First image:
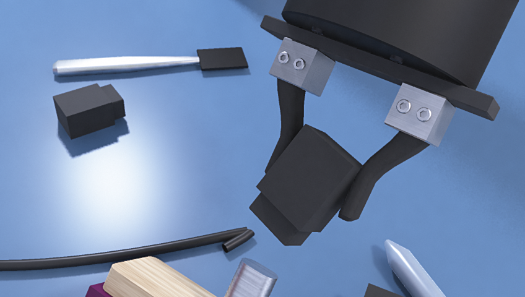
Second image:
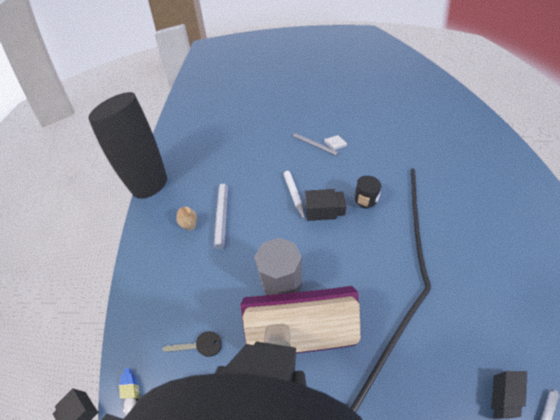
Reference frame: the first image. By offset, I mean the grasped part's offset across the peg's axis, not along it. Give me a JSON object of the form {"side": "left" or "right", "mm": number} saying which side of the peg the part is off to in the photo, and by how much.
{"side": "left", "mm": 1.5}
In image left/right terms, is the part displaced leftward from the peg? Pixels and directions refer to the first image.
Yes
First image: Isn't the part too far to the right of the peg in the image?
No
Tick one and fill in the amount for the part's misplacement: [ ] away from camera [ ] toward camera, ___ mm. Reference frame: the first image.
Toward camera, 4.8 mm
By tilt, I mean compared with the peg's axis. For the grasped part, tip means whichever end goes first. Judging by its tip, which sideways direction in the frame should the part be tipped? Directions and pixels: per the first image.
Right
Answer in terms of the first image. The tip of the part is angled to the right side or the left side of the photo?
It is angled to the left side.
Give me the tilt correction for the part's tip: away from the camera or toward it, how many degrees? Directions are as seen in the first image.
Toward the camera, 5°
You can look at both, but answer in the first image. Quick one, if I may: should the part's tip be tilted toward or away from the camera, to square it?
Toward
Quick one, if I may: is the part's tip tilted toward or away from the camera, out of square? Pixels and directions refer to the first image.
Away
